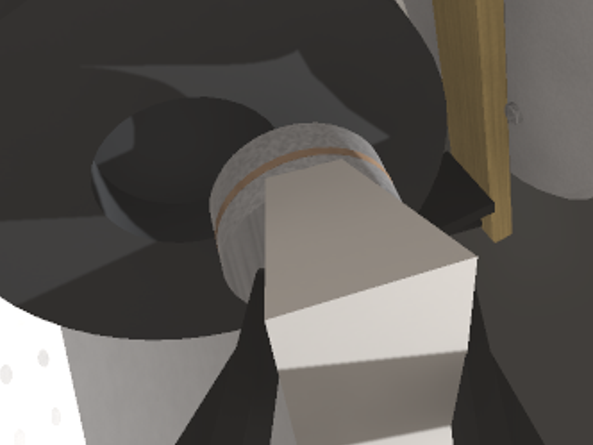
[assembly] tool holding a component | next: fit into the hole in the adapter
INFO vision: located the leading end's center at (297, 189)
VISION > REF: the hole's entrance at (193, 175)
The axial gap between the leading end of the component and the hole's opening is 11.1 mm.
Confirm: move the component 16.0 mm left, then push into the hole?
Yes. It's already straight, so go ahead.
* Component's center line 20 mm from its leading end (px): (330, 281)
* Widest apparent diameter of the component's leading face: 167 px
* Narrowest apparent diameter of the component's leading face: 118 px
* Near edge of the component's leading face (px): (283, 126)
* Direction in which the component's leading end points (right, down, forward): [-0.32, -0.64, 0.70]
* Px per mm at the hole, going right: 5.9
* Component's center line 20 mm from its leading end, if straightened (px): (330, 281)
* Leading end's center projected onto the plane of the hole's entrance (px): (281, 148)
